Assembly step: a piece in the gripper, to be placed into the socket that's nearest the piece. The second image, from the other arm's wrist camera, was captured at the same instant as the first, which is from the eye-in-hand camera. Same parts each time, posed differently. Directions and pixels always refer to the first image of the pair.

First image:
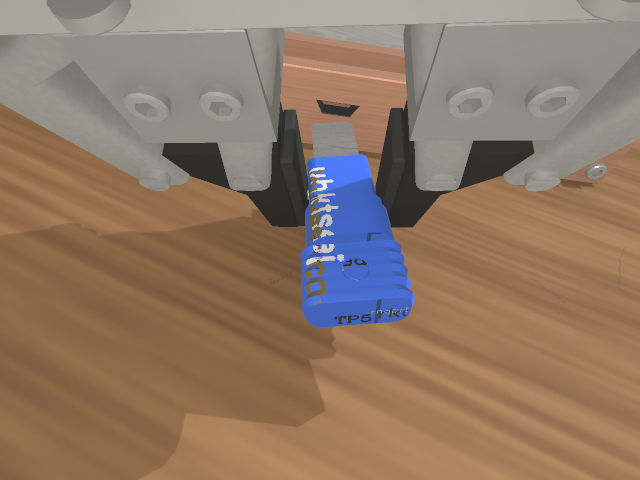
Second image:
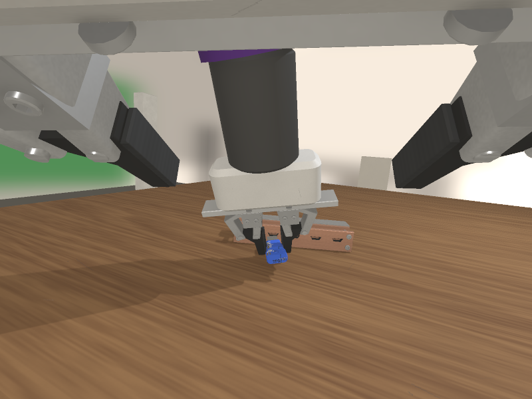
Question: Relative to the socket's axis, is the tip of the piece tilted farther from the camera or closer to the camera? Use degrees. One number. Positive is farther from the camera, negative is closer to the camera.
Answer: -1
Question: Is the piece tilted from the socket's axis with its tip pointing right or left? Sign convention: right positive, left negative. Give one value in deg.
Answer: -6
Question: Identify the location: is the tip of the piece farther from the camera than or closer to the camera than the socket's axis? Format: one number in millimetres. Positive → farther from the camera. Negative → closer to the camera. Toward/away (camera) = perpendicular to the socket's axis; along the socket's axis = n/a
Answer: -1.1

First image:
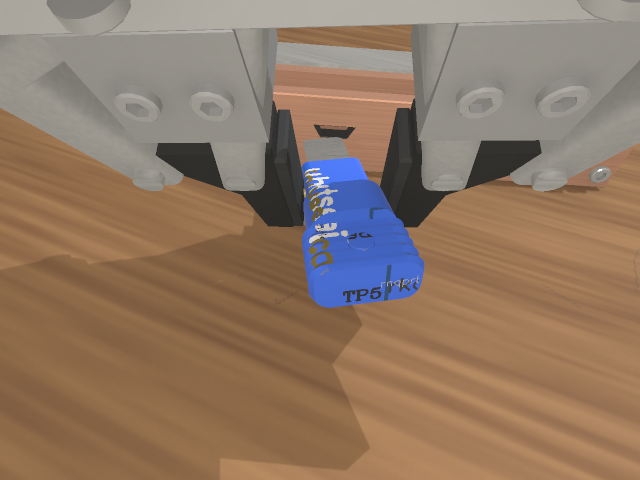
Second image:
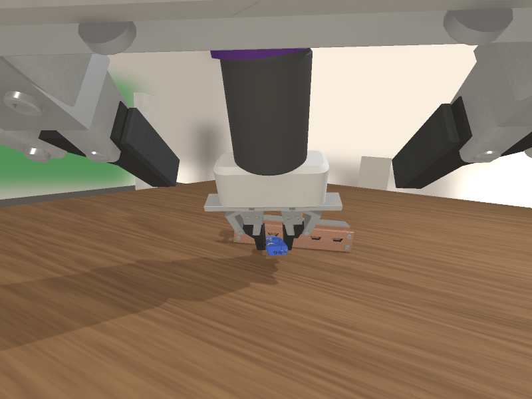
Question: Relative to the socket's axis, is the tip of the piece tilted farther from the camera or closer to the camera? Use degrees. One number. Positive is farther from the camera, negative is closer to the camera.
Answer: 6
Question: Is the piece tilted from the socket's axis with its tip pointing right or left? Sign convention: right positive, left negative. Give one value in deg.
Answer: -9
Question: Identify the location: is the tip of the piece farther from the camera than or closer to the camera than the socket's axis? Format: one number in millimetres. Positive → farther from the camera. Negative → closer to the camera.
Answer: -1.3

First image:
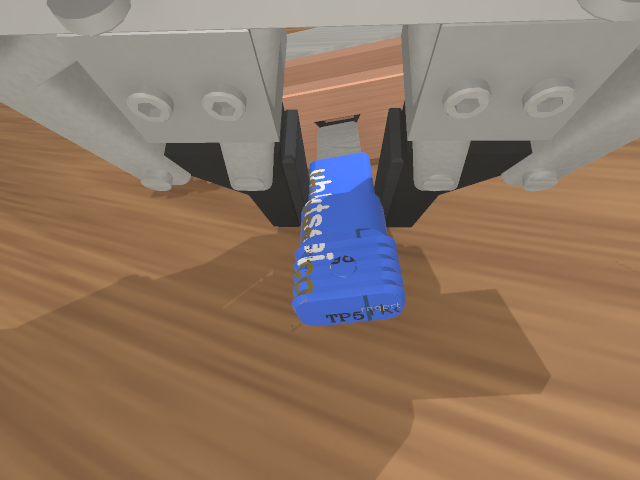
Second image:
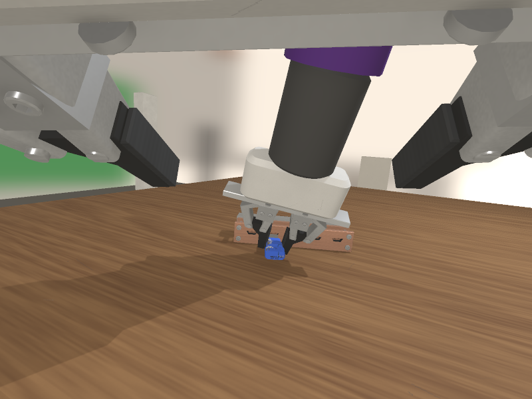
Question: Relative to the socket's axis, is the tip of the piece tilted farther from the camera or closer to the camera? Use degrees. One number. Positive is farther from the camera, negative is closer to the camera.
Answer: 1
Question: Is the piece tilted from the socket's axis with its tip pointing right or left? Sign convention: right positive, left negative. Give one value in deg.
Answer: -3
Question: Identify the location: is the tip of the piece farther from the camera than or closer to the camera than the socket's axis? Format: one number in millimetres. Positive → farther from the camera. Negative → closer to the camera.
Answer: 0.3

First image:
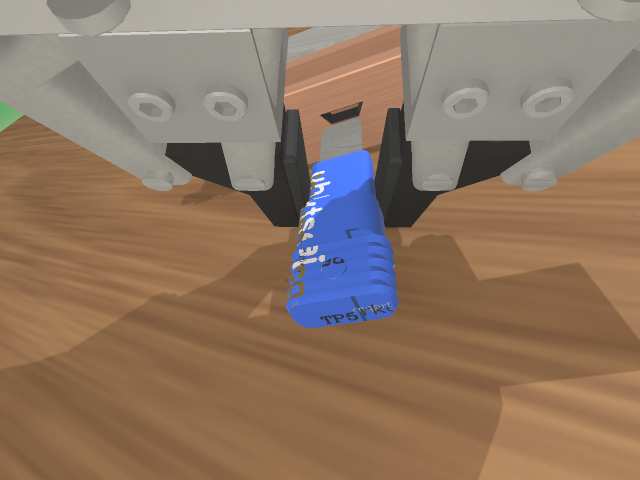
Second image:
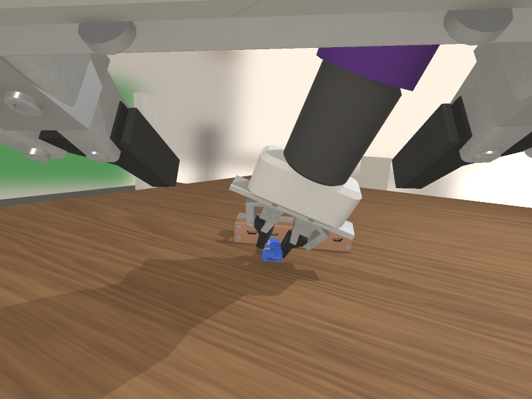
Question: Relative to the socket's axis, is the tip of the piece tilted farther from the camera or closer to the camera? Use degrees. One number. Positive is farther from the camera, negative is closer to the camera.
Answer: 0
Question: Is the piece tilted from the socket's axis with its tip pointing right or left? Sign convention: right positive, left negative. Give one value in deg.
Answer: 0
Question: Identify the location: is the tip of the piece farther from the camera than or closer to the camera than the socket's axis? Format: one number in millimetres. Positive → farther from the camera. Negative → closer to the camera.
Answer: -0.2

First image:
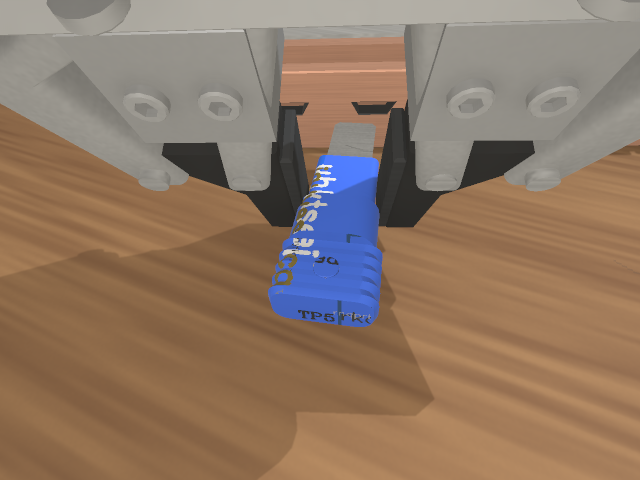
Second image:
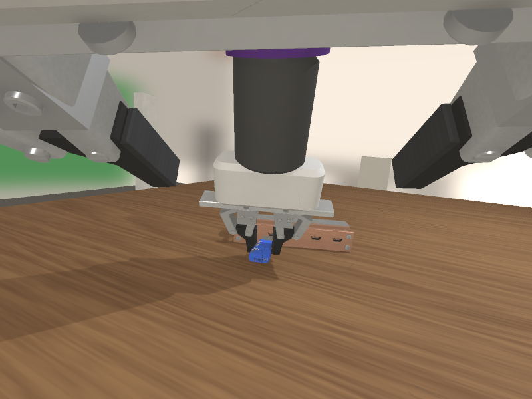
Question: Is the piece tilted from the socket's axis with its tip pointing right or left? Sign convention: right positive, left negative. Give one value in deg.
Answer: 7
